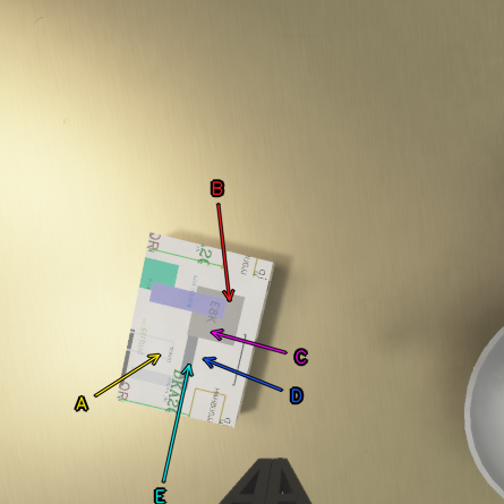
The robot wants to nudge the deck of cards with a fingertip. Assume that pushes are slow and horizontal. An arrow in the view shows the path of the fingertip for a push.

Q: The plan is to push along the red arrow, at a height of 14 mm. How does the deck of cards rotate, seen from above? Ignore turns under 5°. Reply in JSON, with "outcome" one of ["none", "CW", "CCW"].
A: {"outcome": "CW"}
